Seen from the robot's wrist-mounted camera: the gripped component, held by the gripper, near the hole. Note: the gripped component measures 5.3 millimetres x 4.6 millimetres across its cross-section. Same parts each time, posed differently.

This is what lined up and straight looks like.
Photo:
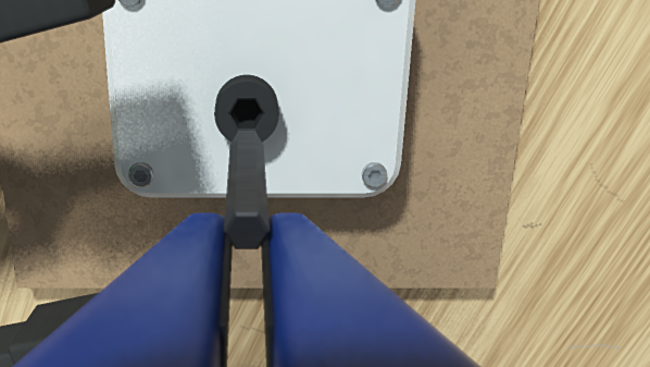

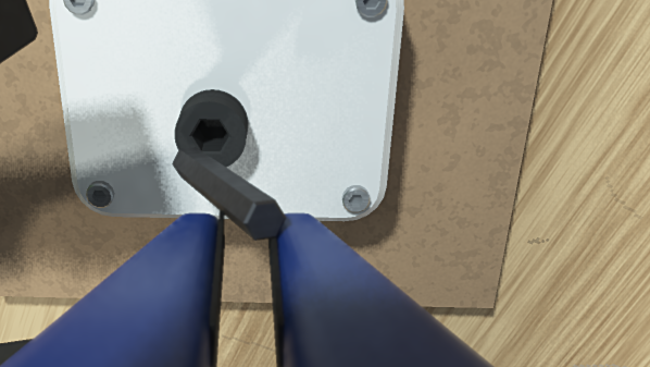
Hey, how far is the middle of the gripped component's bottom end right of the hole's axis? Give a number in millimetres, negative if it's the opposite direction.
-2
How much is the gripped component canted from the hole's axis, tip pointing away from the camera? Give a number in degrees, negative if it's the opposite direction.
16.9
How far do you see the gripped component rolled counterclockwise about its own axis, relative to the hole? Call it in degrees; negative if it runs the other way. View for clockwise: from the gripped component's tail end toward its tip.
0.4

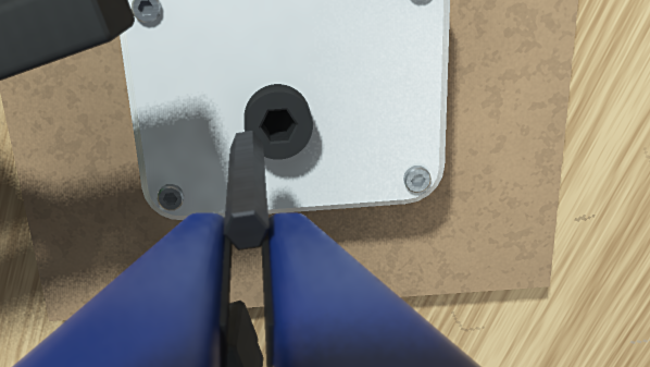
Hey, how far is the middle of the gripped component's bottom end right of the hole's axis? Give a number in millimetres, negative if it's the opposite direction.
-5
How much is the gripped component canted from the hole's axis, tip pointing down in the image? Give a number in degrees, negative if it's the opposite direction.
0.1
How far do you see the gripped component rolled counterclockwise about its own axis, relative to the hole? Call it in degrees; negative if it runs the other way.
4.4

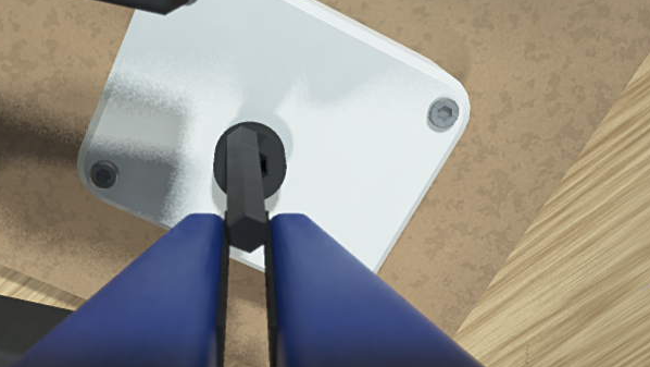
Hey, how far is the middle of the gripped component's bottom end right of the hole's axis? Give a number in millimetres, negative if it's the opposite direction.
-1
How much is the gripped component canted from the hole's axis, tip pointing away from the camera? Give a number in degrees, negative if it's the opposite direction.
-1.1
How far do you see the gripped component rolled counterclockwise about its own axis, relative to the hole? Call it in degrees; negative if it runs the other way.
1.8

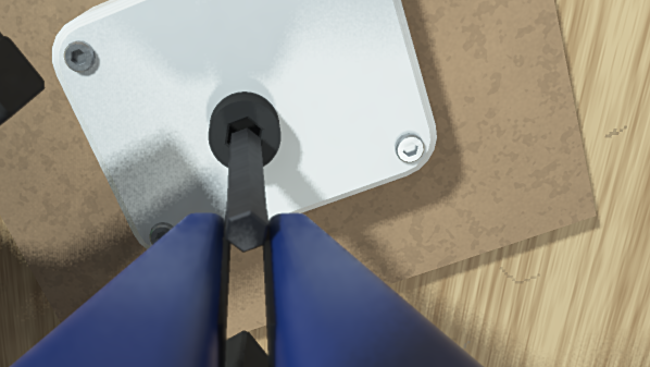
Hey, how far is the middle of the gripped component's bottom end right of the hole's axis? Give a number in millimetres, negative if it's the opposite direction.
0
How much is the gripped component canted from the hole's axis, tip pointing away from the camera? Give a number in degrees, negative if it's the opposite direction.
0.1
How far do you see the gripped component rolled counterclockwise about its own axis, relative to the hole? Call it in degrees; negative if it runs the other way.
0.0

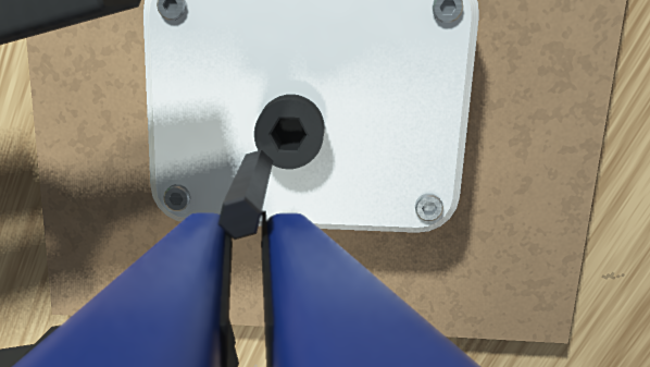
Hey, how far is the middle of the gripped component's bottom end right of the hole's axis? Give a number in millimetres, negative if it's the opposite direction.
-4
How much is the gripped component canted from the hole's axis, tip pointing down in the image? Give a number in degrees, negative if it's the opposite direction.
3.4
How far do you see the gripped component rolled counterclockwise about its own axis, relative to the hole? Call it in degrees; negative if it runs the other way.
17.4

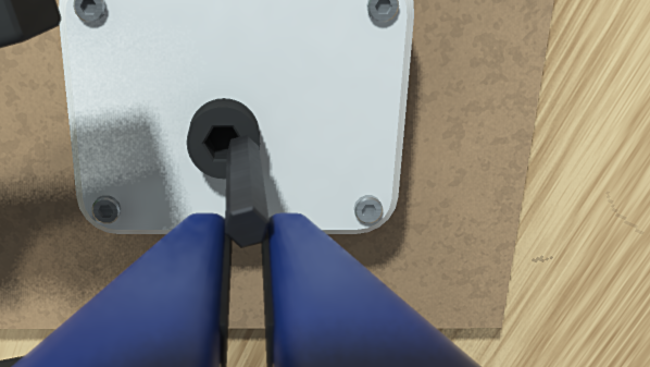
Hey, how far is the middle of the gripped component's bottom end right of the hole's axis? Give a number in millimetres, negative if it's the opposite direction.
3
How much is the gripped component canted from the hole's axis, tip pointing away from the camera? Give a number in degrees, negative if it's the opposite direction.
1.9
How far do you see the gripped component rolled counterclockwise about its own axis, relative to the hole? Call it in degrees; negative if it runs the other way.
15.0

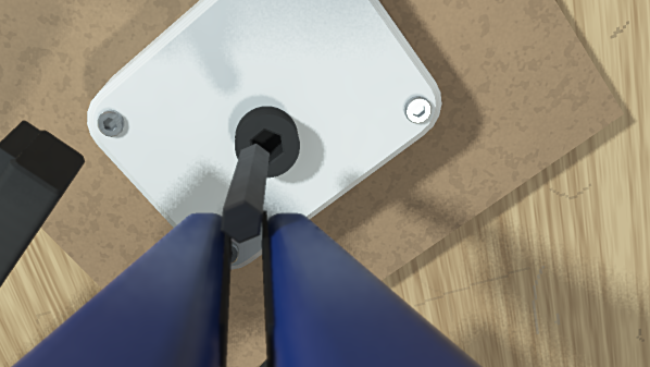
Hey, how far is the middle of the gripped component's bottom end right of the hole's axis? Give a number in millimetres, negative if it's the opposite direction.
-2
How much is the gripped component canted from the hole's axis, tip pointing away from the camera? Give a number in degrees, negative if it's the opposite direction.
5.8
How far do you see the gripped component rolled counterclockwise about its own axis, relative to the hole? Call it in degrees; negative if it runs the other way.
-15.2
